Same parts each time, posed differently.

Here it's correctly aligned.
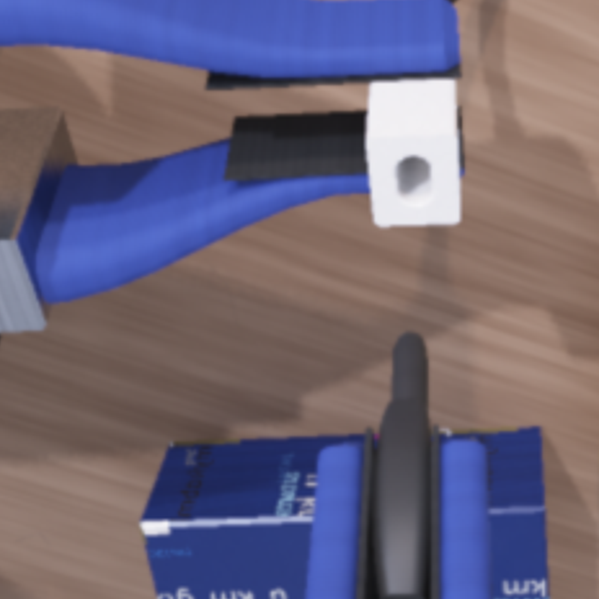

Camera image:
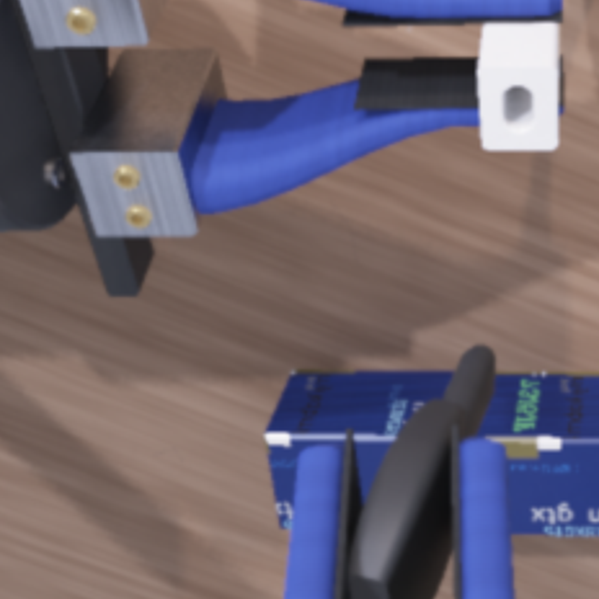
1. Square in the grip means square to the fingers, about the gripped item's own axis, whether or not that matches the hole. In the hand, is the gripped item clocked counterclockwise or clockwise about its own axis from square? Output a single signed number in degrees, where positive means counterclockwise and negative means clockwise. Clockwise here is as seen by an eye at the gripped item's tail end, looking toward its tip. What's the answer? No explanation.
-1
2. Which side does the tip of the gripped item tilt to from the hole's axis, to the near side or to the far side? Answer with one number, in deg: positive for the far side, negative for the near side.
2
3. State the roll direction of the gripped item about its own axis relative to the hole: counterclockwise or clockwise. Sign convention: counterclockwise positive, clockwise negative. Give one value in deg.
-2
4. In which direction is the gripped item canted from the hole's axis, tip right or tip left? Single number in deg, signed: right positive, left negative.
14
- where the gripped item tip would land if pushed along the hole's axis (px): (507, 86)
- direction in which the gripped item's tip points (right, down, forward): [0.29, -0.55, 0.78]

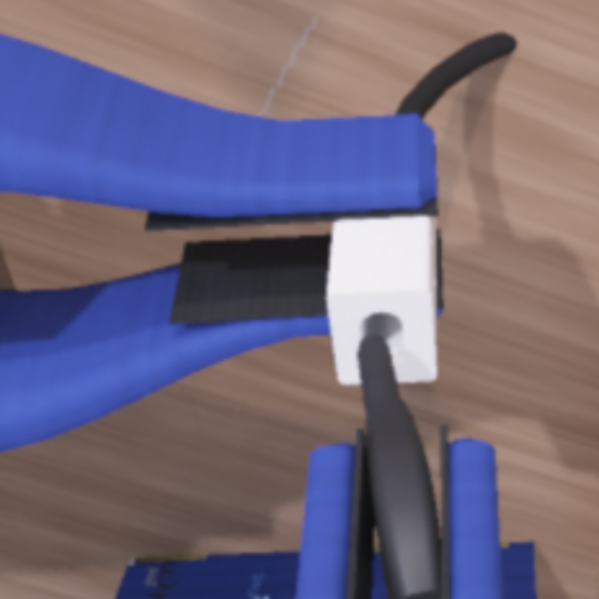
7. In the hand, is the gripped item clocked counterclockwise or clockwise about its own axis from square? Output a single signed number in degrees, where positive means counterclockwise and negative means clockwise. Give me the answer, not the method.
0
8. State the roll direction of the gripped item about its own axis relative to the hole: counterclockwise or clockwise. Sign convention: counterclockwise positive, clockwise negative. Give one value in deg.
0
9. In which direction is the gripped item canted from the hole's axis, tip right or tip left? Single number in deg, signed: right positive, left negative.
-10
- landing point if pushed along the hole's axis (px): (373, 332)
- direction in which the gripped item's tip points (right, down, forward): [-0.22, -0.62, 0.75]

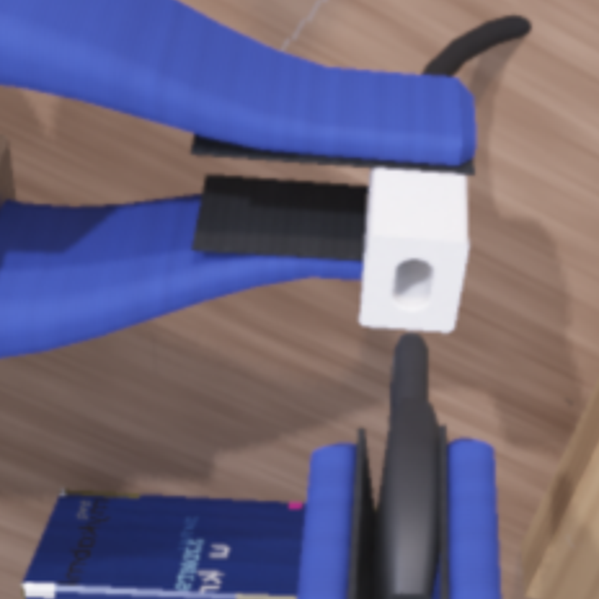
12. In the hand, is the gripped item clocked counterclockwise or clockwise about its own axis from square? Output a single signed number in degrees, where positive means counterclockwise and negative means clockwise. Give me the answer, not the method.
-9
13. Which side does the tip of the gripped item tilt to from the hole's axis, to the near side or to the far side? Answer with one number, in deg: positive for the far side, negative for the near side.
0
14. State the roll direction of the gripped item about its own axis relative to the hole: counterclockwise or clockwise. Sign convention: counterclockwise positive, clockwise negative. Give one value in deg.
0
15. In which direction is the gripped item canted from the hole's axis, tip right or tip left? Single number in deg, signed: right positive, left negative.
0
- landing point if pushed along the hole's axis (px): (411, 283)
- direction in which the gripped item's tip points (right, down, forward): [-0.04, -0.63, 0.78]

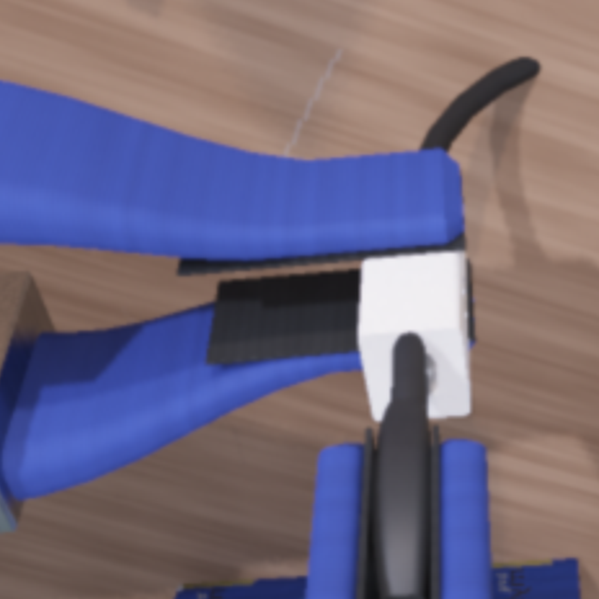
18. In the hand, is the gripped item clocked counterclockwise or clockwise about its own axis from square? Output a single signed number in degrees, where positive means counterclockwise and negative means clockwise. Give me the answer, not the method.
0
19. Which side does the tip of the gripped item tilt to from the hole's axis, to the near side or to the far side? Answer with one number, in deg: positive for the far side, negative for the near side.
0
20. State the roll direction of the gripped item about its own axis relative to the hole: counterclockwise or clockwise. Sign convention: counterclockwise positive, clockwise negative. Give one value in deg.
-3
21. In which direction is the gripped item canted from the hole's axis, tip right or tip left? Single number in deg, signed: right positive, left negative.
0
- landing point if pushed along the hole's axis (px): (410, 346)
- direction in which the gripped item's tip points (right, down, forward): [-0.05, -0.64, 0.77]
